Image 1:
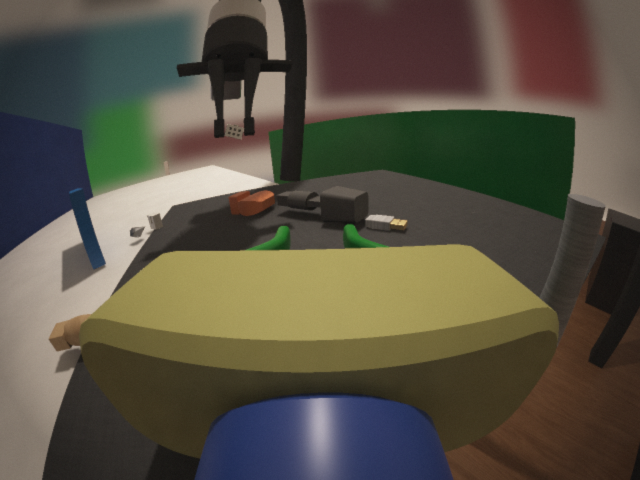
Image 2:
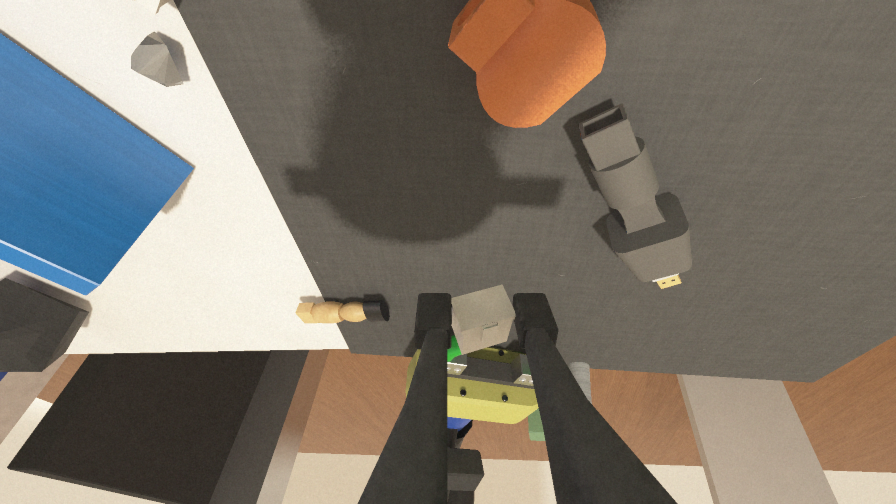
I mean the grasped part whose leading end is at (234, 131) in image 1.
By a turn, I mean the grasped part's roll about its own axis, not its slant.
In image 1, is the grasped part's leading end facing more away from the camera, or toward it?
Toward

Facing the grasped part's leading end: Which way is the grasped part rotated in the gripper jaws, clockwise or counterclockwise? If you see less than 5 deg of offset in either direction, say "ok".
Clockwise
